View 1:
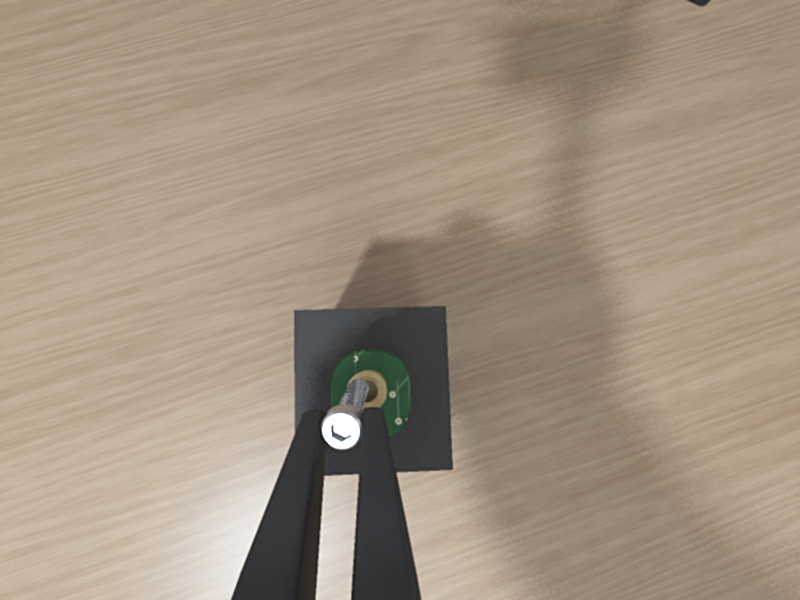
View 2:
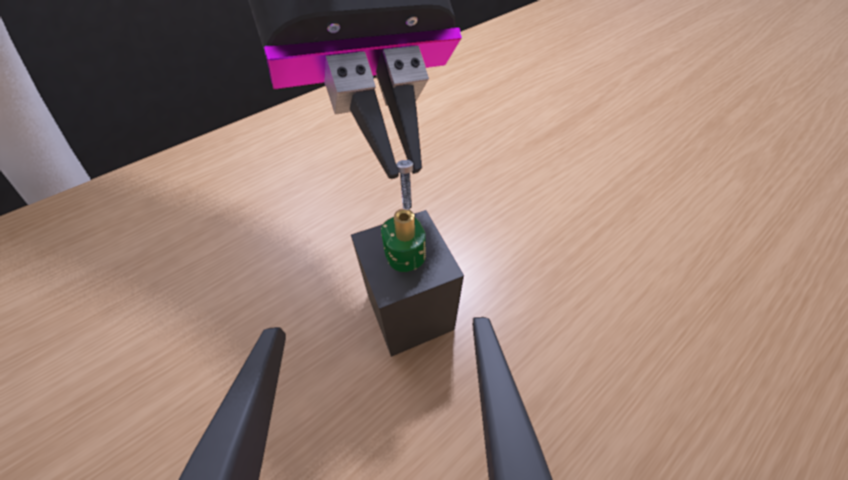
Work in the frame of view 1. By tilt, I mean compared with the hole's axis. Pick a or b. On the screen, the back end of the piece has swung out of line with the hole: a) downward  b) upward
a

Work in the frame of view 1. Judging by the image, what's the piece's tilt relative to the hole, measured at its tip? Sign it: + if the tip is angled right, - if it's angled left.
5°

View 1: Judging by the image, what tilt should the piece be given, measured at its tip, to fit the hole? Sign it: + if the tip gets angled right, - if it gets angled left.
-5°

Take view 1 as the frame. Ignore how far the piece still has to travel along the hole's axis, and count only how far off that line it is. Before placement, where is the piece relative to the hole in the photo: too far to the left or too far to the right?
It's too far to the left.

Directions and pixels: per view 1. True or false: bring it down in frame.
True
